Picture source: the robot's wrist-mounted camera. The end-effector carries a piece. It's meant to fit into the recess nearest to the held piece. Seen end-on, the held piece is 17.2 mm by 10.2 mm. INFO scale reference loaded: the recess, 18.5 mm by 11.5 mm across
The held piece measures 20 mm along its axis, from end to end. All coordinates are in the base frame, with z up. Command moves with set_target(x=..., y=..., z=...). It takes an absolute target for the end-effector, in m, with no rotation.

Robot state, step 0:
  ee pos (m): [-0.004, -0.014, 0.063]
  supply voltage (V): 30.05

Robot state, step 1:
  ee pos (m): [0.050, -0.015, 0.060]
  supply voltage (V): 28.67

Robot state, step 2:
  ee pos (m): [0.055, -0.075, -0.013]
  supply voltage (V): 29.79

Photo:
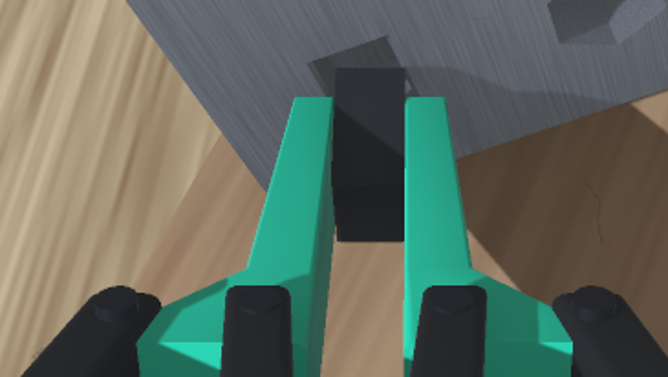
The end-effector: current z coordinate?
-0.013
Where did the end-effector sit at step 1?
[0.050, -0.015, 0.060]
